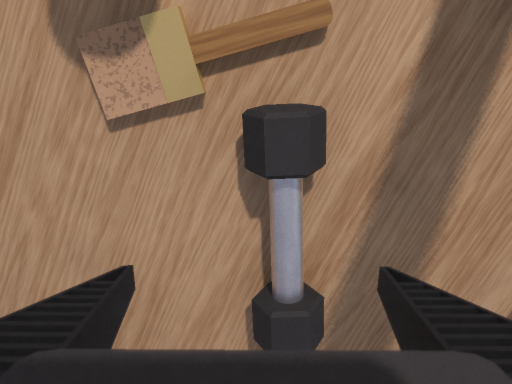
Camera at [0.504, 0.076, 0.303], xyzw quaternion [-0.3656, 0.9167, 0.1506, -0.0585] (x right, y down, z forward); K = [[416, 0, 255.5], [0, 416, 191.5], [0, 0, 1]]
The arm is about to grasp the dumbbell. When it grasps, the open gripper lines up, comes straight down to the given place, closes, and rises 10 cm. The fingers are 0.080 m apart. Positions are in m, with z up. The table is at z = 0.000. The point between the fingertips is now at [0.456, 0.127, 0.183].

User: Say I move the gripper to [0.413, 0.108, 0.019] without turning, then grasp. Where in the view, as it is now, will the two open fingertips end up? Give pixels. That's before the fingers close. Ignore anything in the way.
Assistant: [261, 178] and [373, 179]

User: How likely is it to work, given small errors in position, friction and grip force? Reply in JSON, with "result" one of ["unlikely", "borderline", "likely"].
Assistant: {"result": "borderline"}

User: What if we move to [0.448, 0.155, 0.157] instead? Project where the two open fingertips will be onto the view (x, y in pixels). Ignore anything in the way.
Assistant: [124, 302] and [321, 303]

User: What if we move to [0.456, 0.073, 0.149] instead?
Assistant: [248, 138] and [461, 139]
